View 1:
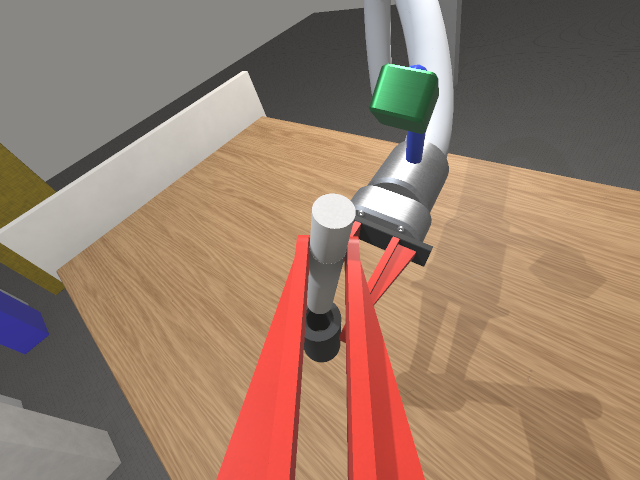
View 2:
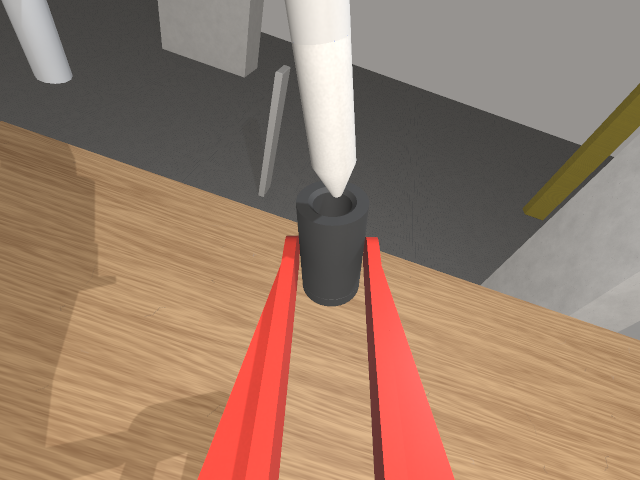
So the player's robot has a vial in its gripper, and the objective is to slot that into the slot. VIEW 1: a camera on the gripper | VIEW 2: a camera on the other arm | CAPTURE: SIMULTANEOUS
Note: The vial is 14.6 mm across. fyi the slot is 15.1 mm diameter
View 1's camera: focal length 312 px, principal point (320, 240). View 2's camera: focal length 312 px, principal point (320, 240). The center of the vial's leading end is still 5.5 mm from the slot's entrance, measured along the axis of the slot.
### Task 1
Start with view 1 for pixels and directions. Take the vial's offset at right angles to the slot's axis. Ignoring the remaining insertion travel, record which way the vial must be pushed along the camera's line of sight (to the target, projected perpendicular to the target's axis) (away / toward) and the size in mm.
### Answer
Toward, 3.5 mm
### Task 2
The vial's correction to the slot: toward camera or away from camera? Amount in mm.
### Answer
Toward camera, 3.5 mm.
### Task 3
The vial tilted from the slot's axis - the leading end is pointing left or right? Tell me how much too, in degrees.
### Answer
5.4° left
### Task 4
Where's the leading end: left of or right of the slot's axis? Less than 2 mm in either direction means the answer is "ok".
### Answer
ok
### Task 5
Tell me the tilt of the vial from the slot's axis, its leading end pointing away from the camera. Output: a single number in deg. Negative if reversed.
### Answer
3.3
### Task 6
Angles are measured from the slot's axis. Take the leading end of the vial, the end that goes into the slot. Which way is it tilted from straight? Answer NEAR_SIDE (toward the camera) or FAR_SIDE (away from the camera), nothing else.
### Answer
FAR_SIDE
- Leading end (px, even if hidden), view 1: (318, 309)
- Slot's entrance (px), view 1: (318, 318)
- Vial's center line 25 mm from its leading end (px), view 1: (320, 293)
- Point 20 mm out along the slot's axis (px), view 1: (316, 305)
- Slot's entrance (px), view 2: (332, 200)
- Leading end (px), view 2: (337, 194)
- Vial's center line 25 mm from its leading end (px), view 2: (330, 127)
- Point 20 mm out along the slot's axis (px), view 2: (333, 152)
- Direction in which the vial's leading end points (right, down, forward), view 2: [0.12, 0.69, 0.71]
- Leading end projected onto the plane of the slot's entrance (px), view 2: (336, 206)
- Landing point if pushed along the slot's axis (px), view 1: (318, 312)
